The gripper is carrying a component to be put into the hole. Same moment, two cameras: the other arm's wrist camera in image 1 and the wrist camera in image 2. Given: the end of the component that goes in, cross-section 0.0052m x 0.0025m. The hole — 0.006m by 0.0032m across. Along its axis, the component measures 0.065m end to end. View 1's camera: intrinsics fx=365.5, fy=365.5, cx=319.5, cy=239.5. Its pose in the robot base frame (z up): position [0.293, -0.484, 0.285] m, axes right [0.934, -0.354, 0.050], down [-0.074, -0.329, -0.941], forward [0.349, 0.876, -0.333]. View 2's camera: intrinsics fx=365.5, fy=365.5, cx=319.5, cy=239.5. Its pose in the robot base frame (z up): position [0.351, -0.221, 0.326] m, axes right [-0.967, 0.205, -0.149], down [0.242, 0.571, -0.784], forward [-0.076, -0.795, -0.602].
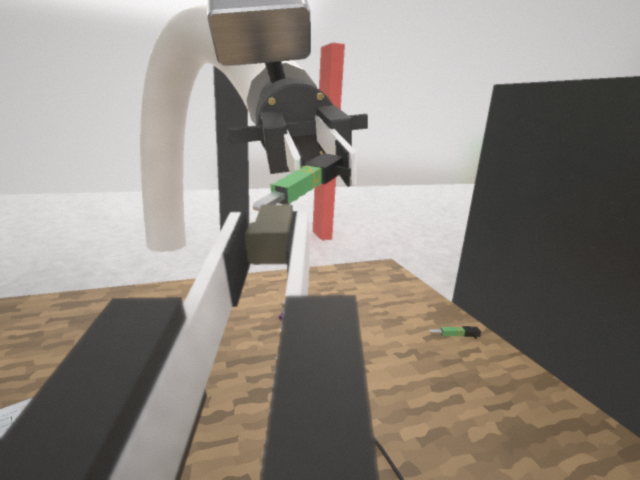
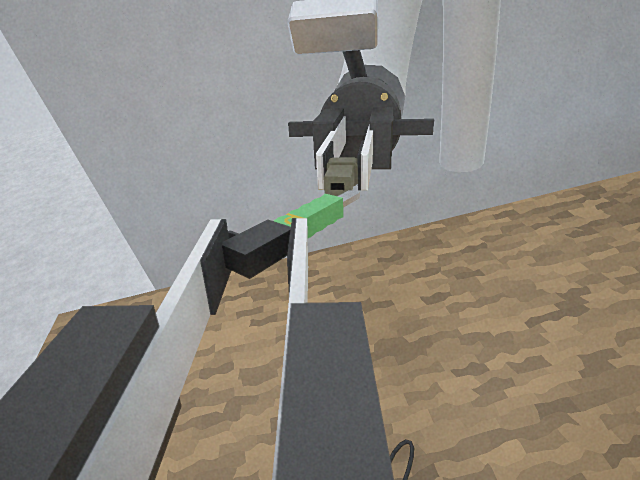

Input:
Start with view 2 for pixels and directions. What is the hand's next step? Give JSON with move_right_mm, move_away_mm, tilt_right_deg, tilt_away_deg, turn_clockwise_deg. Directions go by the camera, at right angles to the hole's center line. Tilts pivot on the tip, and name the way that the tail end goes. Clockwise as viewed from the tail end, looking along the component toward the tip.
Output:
{"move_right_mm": -8.7, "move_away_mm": 2.5, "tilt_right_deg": 28, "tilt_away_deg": -9, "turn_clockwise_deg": 1}

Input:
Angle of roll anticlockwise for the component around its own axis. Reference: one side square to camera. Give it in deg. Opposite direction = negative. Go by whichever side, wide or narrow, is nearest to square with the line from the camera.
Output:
-34
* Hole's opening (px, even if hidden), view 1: (277,215)
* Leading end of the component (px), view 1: (255,208)
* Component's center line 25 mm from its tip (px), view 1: (291,187)
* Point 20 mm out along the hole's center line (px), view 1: (282,194)
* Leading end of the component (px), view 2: (356,192)
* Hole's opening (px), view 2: (337,186)
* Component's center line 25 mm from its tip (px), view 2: (318,213)
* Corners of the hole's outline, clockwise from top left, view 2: (330,183), (344,183), (344,190), (330,190)
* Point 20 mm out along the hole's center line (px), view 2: (330,204)
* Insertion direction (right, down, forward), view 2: [0.17, -0.48, 0.86]
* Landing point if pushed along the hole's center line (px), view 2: (358,187)
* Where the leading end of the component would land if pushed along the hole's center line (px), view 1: (253,216)
